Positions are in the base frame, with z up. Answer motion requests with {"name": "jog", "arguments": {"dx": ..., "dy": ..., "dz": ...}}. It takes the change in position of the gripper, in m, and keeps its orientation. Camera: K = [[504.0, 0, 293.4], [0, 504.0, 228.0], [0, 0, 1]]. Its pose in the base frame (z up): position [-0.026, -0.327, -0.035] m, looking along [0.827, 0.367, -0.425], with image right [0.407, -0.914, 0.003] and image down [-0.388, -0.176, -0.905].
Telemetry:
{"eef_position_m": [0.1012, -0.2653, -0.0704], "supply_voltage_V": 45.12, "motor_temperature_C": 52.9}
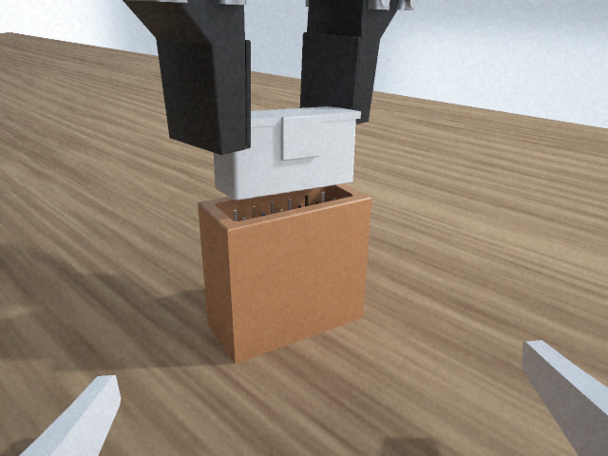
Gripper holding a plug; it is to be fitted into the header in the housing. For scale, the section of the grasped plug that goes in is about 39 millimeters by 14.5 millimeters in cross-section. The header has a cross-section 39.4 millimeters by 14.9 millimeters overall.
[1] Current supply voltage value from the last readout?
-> 45.12 V

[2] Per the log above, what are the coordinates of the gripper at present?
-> [0.1012, -0.2653, -0.0704]

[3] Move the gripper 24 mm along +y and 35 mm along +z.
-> {"name": "jog", "arguments": {"dx": 0.0000, "dy": 0.0240, "dz": 0.0350}}

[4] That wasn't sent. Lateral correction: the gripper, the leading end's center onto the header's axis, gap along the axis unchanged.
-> {"name": "jog", "arguments": {"dx": 0.0000, "dy": 0.0001, "dz": 0.0000}}
